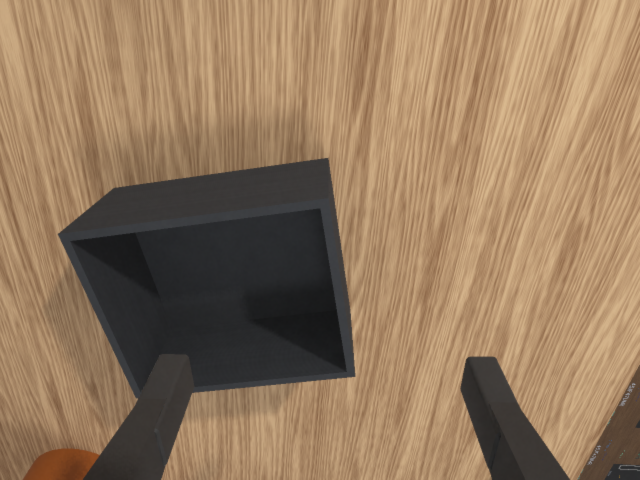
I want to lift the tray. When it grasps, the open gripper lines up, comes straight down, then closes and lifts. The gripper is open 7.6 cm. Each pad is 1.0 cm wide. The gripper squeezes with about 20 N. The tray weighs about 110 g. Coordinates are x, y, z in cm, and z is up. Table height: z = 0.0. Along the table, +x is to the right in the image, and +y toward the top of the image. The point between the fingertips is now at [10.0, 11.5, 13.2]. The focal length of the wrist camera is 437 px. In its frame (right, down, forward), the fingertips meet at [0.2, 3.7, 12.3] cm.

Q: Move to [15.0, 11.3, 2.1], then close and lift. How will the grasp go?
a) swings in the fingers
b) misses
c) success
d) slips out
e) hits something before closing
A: e

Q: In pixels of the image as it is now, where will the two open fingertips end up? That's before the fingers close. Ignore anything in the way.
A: [351, 216] and [501, 216]

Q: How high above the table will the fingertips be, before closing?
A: 2.1 cm
